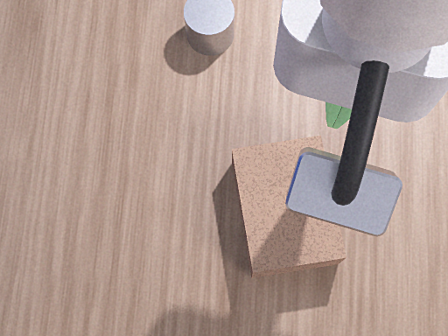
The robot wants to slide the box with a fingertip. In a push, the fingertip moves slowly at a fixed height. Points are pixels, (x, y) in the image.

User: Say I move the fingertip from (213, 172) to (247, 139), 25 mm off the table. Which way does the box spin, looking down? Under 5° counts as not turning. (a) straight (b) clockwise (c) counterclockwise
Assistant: b
